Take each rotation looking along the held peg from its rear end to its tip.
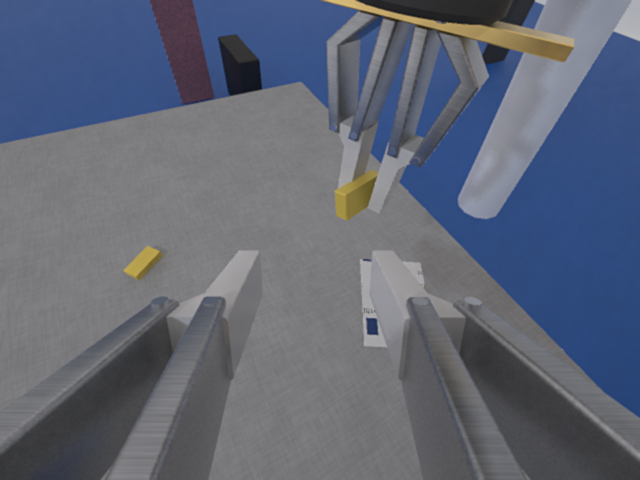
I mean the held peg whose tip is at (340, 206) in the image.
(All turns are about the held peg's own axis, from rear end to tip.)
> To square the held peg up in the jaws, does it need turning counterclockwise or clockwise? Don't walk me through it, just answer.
Counterclockwise
